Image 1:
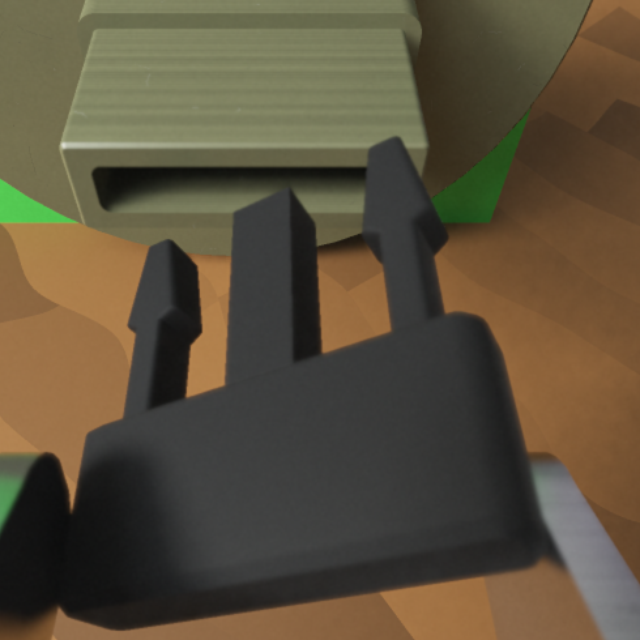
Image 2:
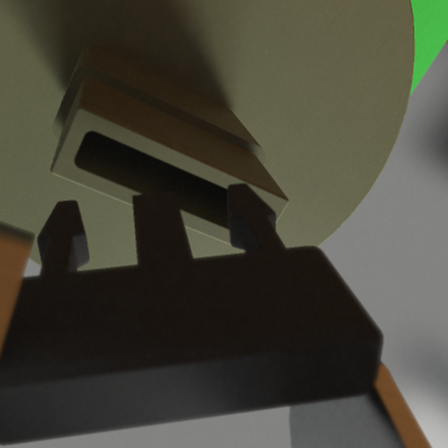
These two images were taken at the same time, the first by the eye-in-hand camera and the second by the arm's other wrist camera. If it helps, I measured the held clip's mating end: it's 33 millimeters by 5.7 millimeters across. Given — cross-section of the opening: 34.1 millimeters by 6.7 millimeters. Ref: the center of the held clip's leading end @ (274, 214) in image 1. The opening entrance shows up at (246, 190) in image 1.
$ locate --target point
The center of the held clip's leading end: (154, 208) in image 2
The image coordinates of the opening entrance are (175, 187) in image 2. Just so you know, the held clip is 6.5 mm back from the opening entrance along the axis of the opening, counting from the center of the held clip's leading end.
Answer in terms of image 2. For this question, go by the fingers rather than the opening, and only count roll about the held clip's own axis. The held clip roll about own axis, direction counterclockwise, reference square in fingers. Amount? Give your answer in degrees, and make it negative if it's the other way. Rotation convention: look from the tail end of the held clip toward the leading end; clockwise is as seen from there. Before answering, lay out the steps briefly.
Across its leading end, its midline runs from (58, 218) to (248, 199)
Square in the fingers, that would run from (64, 171) to (235, 241)
So it's rolled about 30° counterclockwise
Answer: 30

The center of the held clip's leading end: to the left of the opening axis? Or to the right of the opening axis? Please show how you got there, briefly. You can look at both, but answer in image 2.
Leading end at (154, 208), opening at (175, 187)
Gap along the axis ≈ 6.5 mm
Pushed straight in, it lands at (151, 192)
Its miss has a component of 23.9 px left
Scale that way ≈ 5.98 px/mm
Offset = 23.9 / 5.98 = 4.0 mm
Answer: Left

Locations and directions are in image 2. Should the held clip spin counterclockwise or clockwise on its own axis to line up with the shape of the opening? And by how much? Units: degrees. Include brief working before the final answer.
Across its leading end, its midline runs from (58, 218) to (248, 199)
Matched to the opening, that would run from (64, 171) to (235, 241)
So it's rolled about 30° counterclockwise
Answer: Clockwise, 30 degrees
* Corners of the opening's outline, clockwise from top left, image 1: (88, 166), (401, 166), (392, 212), (102, 212)
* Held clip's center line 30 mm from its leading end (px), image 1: (275, 481)
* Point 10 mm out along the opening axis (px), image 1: (243, 254)
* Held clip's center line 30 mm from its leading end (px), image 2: (175, 331)
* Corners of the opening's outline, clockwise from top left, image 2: (87, 127), (270, 207), (251, 238), (71, 165)
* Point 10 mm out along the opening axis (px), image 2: (182, 213)
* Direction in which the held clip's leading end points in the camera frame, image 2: [-0.12, -0.43, 0.89]
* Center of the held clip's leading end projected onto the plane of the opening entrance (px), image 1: (274, 173)

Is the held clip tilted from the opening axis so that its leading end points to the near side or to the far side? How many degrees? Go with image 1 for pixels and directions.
0 degrees

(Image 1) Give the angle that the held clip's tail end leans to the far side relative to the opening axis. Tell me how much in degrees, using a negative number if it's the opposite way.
0
